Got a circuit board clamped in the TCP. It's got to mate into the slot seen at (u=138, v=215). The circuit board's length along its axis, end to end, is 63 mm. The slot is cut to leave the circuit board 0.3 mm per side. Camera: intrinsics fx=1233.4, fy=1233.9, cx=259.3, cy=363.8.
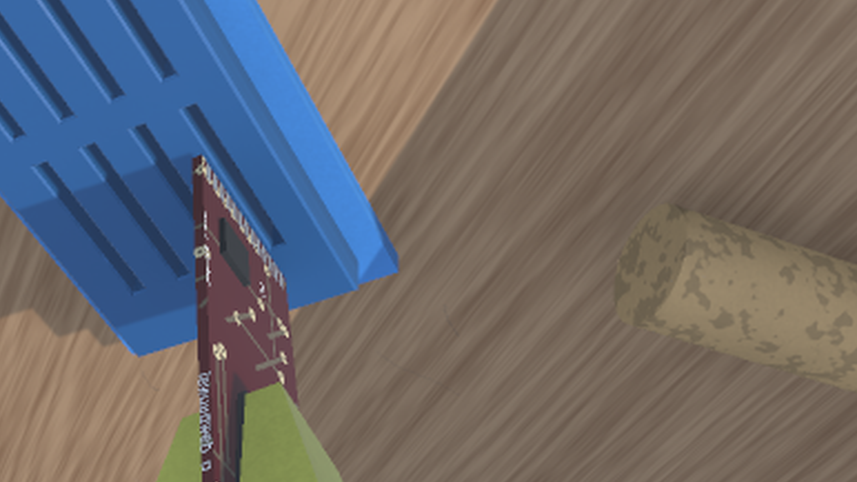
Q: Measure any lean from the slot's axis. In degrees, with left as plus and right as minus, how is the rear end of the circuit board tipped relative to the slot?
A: -6°

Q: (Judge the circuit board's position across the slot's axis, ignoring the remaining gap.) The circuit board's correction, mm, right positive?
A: -15 mm

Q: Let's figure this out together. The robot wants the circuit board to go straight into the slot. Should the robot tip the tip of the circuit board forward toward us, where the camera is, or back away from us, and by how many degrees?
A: Forward toward us, 2 degrees.

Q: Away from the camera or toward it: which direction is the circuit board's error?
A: Toward the camera.

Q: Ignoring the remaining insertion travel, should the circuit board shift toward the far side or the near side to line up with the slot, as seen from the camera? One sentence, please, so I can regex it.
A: It should shift toward the far side.
